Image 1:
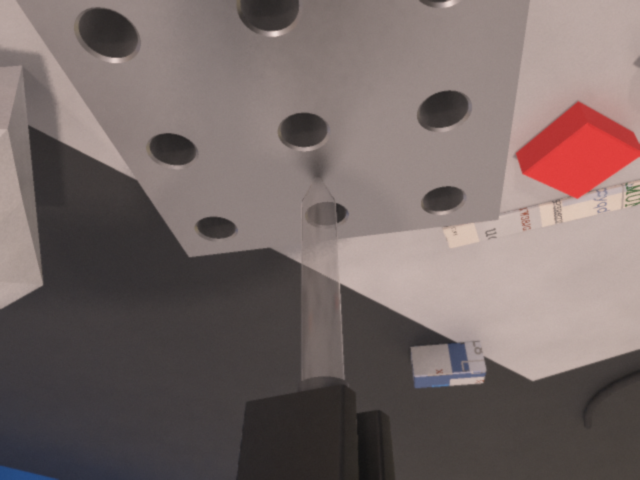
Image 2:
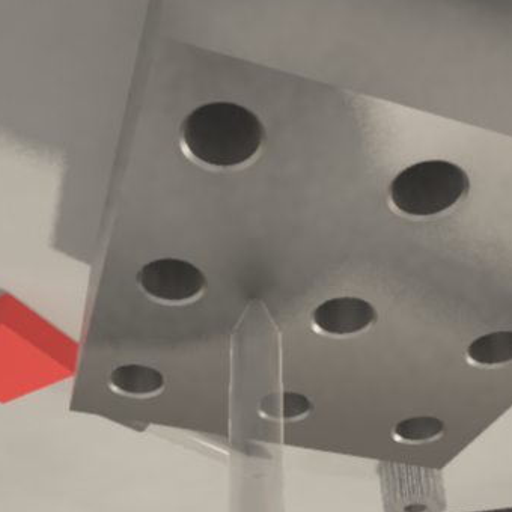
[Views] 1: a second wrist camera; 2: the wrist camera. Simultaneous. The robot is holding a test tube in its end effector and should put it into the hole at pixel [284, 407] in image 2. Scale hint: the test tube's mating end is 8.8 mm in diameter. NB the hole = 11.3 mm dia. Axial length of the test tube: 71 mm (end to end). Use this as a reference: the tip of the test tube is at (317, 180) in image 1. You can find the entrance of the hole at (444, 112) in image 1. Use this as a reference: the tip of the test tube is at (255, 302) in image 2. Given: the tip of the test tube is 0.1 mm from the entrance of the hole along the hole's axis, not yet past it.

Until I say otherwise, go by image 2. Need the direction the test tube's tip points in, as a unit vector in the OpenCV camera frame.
[0.00, -0.84, 0.55]
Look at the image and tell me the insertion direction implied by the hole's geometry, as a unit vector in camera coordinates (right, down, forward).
[0.00, -0.84, 0.55]
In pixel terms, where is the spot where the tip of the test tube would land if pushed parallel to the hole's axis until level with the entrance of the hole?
(255, 301)
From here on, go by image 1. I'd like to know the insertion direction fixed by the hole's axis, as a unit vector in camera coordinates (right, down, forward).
[-0.02, -0.82, 0.58]
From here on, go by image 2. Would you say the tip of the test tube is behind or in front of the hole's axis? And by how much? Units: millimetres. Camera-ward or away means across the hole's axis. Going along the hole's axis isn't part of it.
36.6 mm in front
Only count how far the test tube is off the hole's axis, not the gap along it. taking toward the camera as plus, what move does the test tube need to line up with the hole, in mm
-36.6 mm
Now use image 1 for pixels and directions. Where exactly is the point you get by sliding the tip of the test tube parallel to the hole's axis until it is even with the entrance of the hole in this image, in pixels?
(317, 179)
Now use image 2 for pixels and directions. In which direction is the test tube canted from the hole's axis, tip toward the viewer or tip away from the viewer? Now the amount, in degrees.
0°
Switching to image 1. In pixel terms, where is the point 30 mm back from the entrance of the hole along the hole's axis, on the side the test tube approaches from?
(467, 214)
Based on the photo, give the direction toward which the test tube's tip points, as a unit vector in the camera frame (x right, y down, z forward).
[-0.02, -0.82, 0.58]
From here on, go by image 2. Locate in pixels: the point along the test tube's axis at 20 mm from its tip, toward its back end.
(255, 394)
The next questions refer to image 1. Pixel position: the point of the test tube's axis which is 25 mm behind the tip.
(319, 259)
